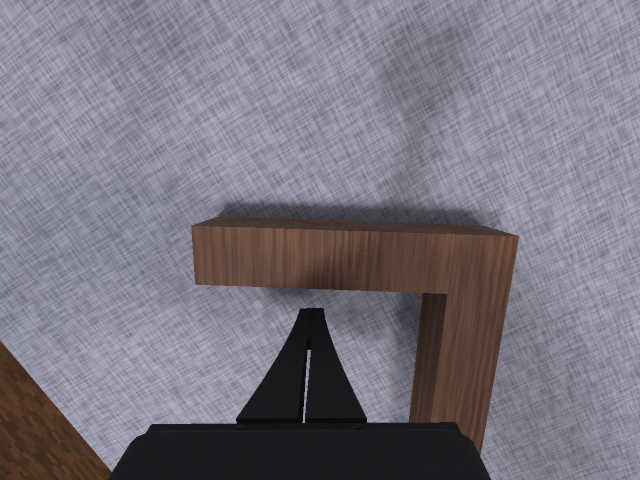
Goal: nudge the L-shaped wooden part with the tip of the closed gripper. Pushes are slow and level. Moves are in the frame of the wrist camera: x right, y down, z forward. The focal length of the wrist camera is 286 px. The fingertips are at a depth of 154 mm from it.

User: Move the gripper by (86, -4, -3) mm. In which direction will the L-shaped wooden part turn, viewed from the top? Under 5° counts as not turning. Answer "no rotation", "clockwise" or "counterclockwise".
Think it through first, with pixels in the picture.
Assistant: The push goes from (312, 311) to (475, 306).
In the picture, it goes mostly right.
The center of mass is at (395, 311).
The push's line passes through the center of mass.
Pushing right, through the center of mass, slides it with almost no turn.
Answer: no rotation

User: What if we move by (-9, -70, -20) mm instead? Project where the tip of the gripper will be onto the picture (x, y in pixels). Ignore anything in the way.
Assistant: (291, 173)

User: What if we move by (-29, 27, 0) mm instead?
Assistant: (258, 362)

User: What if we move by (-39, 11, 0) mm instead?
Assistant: (238, 332)

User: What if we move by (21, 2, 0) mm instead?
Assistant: (351, 315)

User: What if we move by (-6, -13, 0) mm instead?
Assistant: (300, 288)

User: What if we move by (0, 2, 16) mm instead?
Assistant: (312, 309)
